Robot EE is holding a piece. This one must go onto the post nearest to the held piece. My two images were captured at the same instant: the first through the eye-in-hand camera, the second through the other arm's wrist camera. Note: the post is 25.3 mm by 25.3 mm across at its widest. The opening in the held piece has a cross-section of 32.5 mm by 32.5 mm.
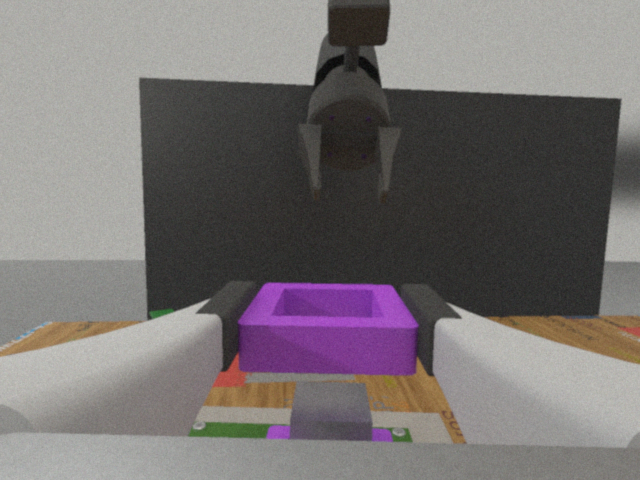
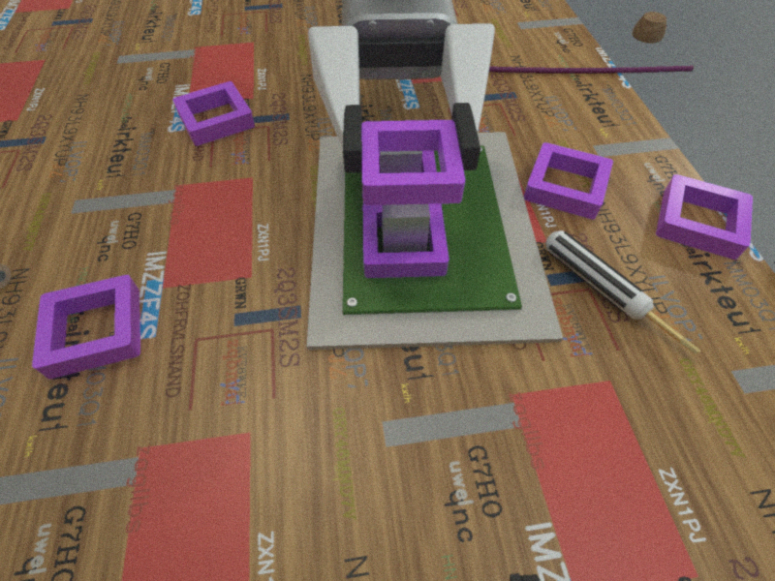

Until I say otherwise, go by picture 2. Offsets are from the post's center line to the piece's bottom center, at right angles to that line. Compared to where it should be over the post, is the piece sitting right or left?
right
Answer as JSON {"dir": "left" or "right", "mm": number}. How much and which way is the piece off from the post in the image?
{"dir": "right", "mm": 1.6}
